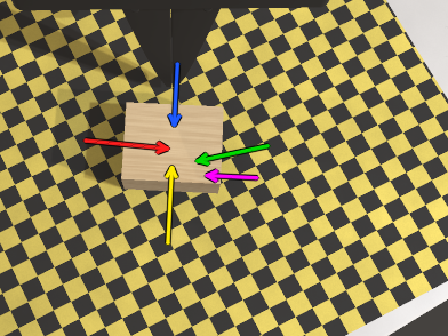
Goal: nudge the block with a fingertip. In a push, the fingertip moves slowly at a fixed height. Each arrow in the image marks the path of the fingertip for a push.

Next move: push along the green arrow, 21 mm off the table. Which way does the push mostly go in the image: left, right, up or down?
left

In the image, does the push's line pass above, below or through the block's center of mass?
Below it

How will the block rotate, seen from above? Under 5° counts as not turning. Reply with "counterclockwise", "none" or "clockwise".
clockwise
